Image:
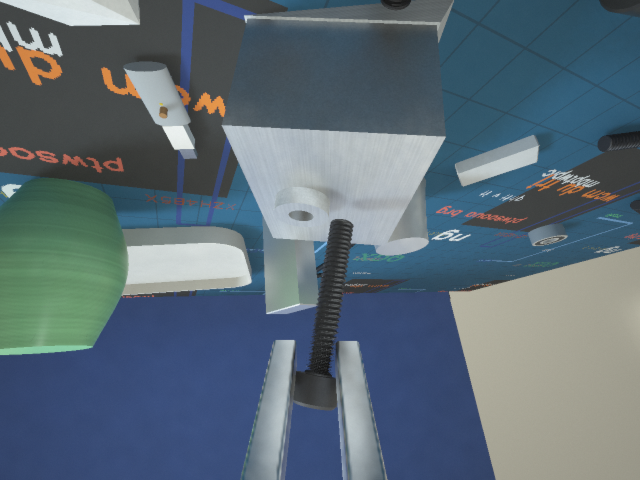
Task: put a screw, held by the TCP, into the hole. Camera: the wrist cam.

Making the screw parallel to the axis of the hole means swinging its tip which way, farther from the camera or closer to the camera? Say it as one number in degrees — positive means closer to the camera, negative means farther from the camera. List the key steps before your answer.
If it were straight, the screw would be seen about 66° from end-on
It's seen about 65° from end-on
Its tail end leans 66 - 65 = 1° closer to the camera, so its tip points farther from the camera
Answer: 1
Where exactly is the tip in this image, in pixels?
(342, 223)
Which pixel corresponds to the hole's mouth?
(301, 216)
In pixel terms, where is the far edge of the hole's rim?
(301, 221)
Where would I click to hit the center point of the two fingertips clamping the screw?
(316, 354)
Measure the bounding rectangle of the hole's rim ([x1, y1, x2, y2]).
[288, 210, 313, 221]
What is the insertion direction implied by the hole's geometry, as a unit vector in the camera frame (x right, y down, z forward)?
[0.08, -0.93, 0.35]
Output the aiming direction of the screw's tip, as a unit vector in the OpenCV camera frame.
[0.17, -0.92, 0.36]
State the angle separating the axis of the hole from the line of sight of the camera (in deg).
65°
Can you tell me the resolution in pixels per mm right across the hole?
2.4
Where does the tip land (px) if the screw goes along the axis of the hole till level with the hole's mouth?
(342, 220)
